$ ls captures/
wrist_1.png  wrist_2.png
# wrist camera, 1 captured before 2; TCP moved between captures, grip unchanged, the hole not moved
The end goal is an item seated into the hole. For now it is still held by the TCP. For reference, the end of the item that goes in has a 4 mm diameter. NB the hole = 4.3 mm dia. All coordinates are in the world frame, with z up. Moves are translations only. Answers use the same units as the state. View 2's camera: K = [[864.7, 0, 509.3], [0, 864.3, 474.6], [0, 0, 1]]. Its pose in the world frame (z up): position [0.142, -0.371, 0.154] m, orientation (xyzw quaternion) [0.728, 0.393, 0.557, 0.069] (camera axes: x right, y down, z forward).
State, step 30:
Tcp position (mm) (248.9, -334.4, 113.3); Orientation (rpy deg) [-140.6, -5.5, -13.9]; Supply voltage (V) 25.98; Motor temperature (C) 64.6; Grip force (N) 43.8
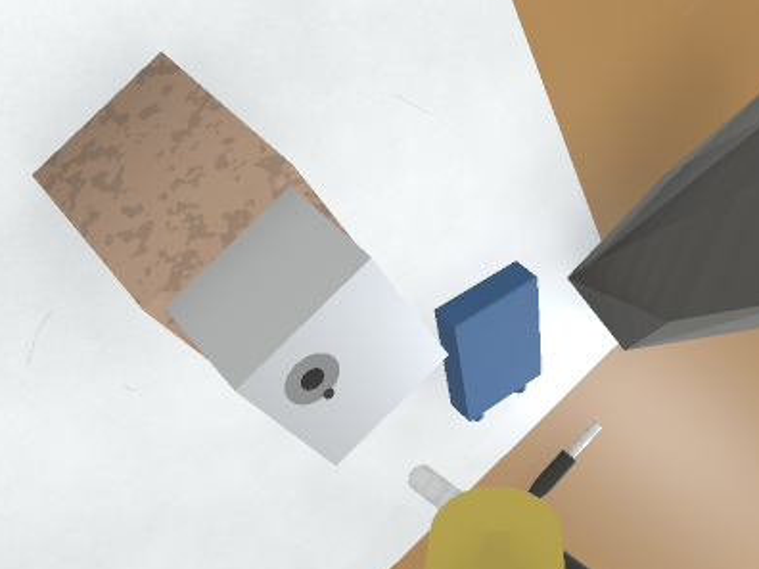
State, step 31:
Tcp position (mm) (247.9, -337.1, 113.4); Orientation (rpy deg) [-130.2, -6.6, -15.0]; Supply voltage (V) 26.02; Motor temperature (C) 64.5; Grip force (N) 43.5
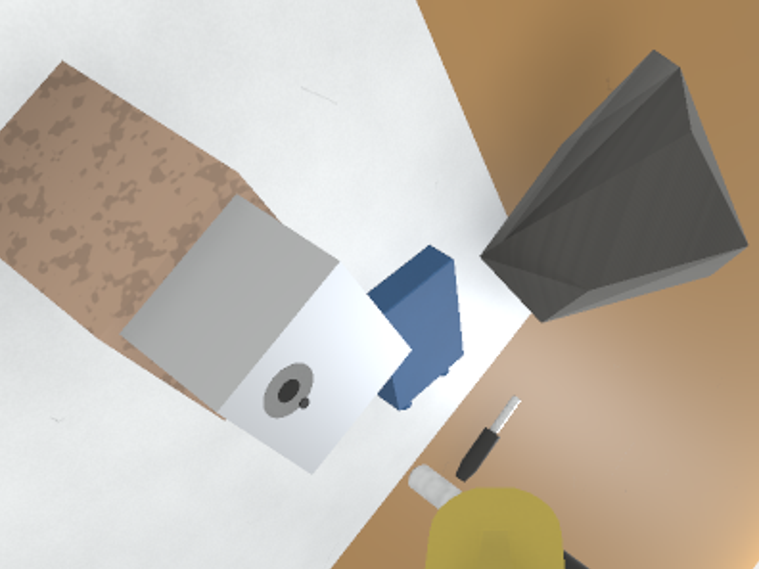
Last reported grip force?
43.5 N
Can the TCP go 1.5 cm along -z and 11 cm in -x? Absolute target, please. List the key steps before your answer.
Now at (247.9, -337.1, 113.4)
Move by (-110.0, 0.0, -15.0)
x: 247.9 - 110.0 = 137.9
y: -337.1 + 0.0 = -337.1
z: 113.4 - 15.0 = 98.4
Final answer: (137.9, -337.1, 98.4)
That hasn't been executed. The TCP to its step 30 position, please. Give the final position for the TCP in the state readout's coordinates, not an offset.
(248.9, -334.4, 113.3)
